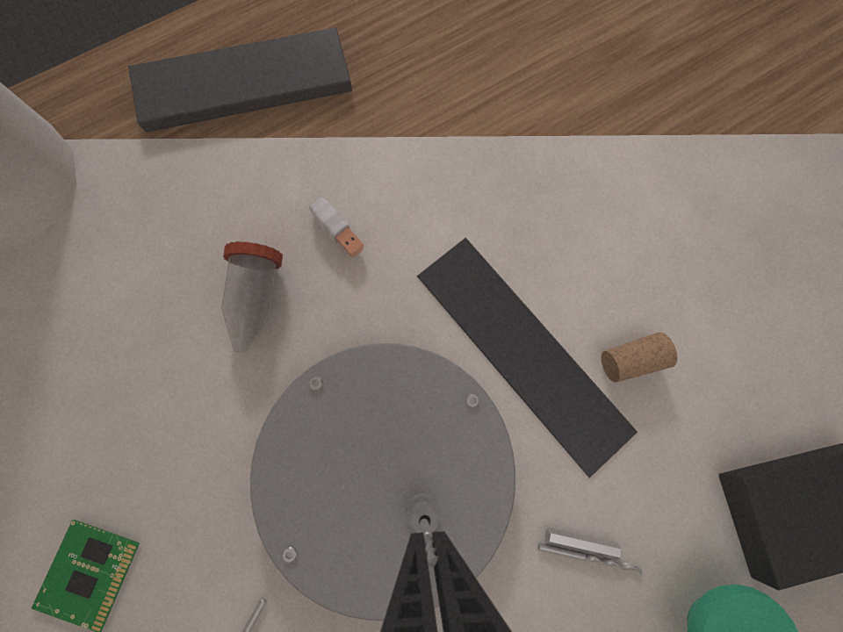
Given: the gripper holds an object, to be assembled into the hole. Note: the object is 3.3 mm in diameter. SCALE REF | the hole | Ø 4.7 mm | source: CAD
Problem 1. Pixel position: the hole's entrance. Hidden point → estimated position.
(424, 521)
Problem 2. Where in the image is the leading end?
(424, 523)
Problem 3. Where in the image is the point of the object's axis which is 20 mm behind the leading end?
(427, 536)
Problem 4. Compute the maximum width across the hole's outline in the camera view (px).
13
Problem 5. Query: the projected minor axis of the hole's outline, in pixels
12
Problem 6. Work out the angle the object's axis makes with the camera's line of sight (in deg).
12
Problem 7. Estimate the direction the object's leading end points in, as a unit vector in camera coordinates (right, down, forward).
[-0.05, 0.20, 0.98]
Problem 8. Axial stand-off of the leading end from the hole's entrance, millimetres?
Unclear when looking along the axis: roughly 0 to 12 mm. A side view would help.
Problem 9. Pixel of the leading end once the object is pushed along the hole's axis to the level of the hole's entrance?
(423, 520)
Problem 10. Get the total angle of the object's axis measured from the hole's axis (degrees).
0
